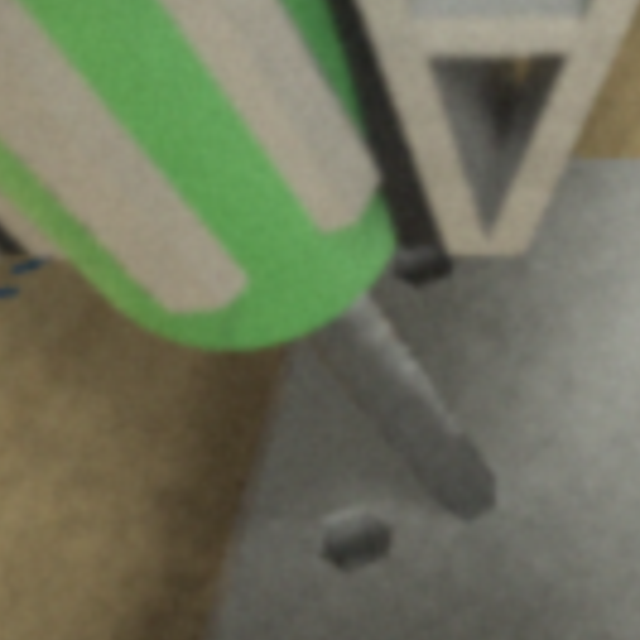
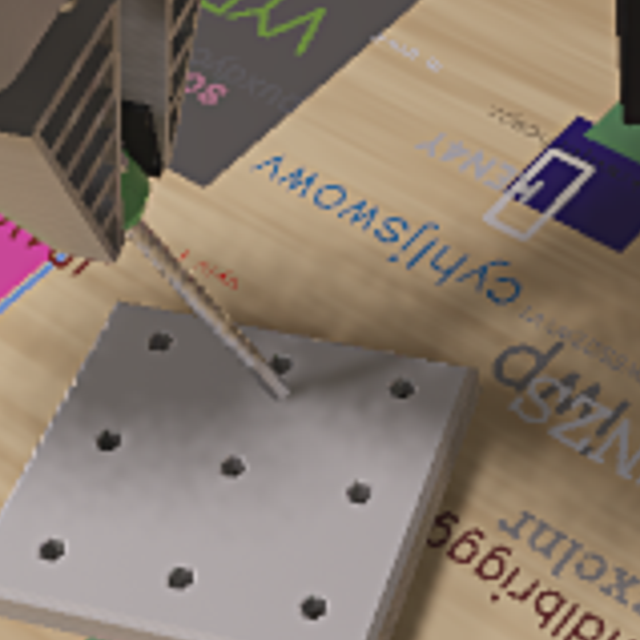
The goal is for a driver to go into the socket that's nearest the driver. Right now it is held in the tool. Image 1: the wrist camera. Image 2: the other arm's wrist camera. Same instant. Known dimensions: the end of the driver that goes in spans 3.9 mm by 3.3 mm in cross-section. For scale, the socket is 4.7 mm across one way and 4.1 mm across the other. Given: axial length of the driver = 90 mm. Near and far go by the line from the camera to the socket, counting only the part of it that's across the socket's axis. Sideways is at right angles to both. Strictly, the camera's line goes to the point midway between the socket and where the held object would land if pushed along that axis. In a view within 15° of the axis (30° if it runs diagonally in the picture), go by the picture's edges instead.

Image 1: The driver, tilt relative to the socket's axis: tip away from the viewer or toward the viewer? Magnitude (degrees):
22 degrees away

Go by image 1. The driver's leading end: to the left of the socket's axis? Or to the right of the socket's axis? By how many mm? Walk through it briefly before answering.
Tip at (469, 494), socket at (355, 537)
Gap along the axis ≈ 0.8 mm
Pushed straight in, it lands at (471, 502)
Its miss has a component of 121.9 px to the right
Scale that way ≈ 16.28 px/mm
Offset = 121.9 / 16.28 = 7.5 mm
Answer: 7.5 mm right
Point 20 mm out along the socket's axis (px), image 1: (282, 327)
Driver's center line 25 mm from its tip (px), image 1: (383, 379)
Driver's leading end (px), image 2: (281, 393)
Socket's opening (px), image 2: (280, 364)
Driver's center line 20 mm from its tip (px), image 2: (221, 325)
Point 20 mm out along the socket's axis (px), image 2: (262, 295)
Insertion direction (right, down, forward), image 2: [0.04, 0.66, 0.75]
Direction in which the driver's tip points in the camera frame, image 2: [0.43, 0.64, 0.63]
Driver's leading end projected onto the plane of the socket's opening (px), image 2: (281, 395)

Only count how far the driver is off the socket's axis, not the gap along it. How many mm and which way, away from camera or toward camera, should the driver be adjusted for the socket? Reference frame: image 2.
7.4 mm away from the camera.

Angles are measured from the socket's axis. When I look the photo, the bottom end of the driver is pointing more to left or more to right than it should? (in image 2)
right

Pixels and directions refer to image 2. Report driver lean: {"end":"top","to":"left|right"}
{"end":"top","to":"left"}
